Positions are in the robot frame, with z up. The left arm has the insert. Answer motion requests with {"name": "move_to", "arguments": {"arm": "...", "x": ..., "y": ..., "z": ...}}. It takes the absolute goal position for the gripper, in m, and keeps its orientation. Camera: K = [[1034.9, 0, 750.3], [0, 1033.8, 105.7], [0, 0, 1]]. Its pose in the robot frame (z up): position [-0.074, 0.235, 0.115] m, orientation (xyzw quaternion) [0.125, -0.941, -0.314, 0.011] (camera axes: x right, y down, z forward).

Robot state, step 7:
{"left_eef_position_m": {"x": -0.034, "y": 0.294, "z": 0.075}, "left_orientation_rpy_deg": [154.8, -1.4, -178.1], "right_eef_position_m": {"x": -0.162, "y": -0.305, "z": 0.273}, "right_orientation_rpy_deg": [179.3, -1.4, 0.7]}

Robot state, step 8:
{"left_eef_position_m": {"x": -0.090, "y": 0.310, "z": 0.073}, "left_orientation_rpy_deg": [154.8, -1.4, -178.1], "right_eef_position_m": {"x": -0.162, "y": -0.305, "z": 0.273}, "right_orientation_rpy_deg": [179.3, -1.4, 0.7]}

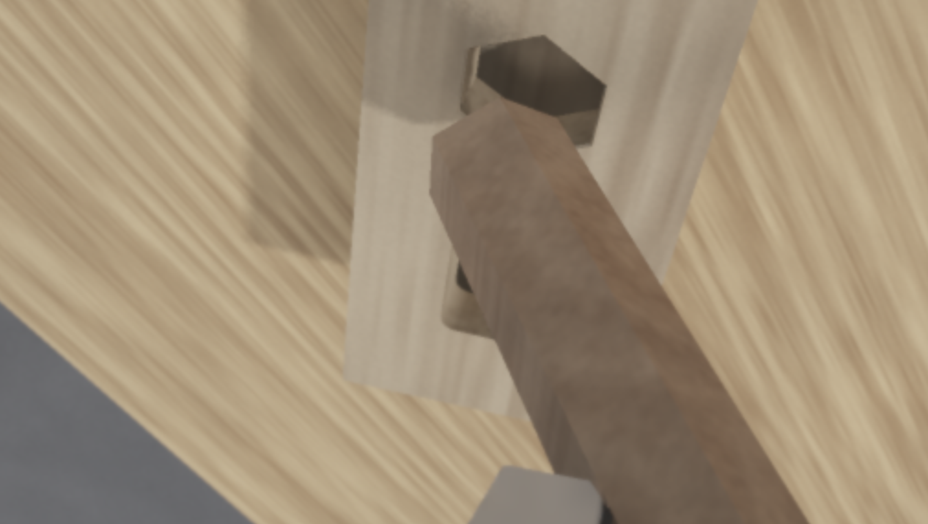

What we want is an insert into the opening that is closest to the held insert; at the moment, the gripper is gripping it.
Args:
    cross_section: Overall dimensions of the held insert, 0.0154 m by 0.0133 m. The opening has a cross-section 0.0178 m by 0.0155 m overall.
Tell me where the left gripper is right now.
{"x": -0.090, "y": 0.310, "z": 0.073}
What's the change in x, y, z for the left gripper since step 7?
{"x": -0.056, "y": 0.016, "z": -0.002}
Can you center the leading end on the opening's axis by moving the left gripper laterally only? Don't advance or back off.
{"name": "move_to", "arguments": {"arm": "left", "x": -0.092, "y": 0.310, "z": 0.073}}
